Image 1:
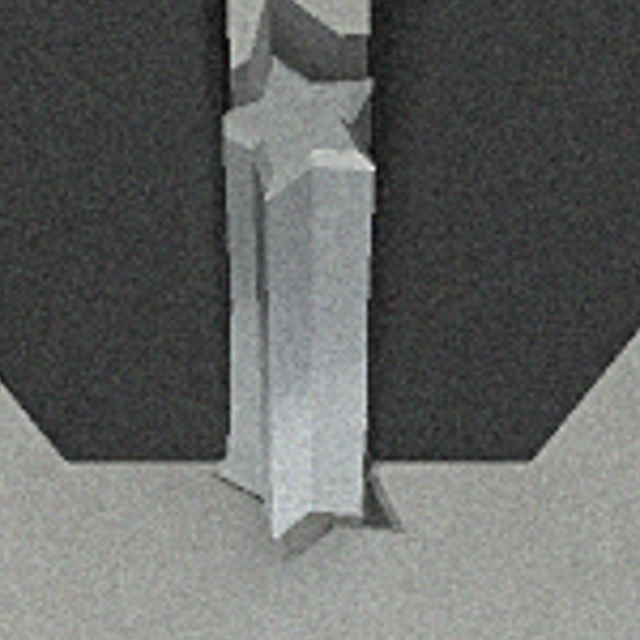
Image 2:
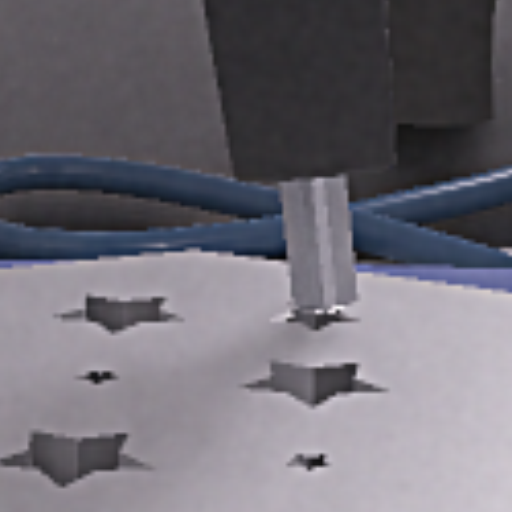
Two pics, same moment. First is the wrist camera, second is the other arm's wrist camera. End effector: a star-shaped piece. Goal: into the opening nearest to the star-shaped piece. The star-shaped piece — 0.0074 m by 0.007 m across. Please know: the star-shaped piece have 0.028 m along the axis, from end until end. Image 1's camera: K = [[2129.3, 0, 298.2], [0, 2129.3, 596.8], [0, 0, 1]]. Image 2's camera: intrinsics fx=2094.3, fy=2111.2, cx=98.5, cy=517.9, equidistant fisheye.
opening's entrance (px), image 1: (316, 473)
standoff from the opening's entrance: 2 mm
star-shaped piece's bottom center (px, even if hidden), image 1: (297, 480)
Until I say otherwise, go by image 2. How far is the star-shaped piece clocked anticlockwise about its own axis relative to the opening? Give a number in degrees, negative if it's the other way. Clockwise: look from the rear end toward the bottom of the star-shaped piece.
0.0
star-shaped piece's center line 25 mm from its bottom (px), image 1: (297, 166)
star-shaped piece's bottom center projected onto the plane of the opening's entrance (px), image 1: (297, 493)
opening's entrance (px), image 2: (315, 316)
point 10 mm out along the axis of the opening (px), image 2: (316, 230)
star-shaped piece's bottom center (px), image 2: (325, 304)
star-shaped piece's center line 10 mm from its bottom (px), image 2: (317, 219)
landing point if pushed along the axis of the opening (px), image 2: (325, 318)
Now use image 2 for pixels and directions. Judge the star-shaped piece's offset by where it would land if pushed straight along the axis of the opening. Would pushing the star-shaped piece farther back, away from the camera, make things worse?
No
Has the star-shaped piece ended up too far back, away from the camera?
No
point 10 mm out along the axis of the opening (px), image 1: (320, 387)
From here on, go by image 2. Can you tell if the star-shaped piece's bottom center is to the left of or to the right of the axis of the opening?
right
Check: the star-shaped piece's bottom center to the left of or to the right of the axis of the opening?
right
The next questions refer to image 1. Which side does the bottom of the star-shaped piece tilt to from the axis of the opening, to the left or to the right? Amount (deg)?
right, 0.8°
